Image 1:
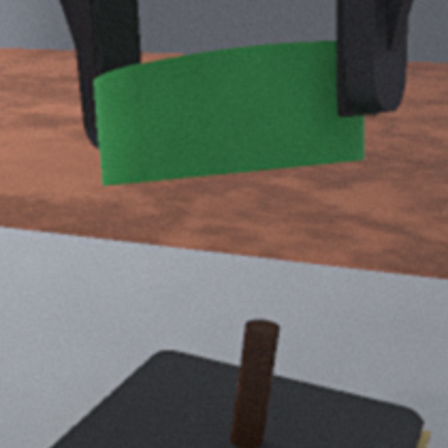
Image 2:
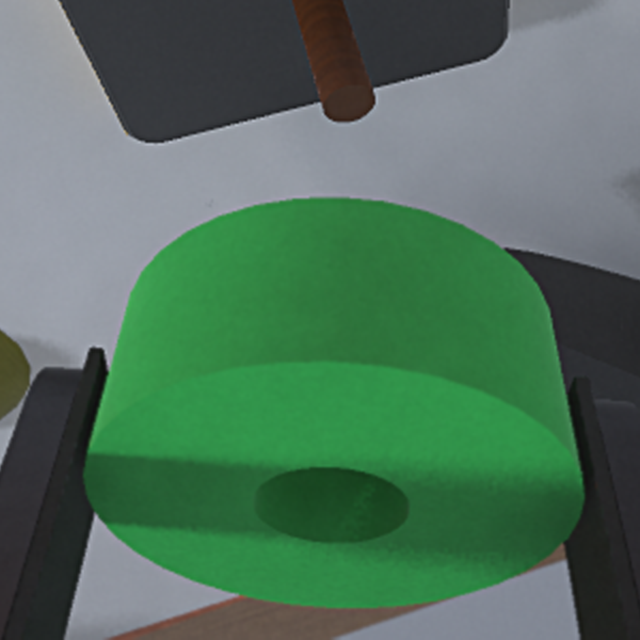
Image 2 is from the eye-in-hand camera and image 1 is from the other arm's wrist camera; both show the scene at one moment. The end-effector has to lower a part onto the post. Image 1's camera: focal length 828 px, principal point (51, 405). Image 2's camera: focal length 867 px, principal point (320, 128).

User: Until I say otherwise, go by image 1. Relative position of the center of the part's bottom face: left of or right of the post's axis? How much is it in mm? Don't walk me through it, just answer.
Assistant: Left, 9 mm
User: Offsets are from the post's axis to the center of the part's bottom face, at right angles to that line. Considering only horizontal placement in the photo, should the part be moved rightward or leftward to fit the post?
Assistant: It should be moved rightward.
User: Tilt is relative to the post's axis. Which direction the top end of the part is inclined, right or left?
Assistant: It is inclined to the left.
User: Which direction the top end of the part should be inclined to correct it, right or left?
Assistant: It should be inclined to the right.
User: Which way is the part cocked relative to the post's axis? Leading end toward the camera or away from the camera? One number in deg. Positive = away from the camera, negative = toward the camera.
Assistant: -13
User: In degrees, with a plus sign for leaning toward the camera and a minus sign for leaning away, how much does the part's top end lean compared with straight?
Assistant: -13°
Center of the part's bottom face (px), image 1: (228, 173)
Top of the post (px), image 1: (262, 326)
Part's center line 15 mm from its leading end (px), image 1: (224, 75)
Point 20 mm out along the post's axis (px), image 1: (278, 215)
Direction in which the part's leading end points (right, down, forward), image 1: [0.10, 0.96, 0.25]
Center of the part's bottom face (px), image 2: (336, 344)
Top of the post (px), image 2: (349, 104)
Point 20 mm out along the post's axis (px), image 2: (393, 247)
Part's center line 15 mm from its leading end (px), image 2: (331, 493)
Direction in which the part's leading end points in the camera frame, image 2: [0.04, -0.64, 0.76]
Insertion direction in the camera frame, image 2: [-0.20, -0.73, 0.65]
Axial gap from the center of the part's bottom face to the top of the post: 27 mm
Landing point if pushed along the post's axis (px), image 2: (289, 143)
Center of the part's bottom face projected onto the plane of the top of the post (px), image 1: (212, 324)
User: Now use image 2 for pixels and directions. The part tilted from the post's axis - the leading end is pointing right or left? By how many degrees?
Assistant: Right, 12°
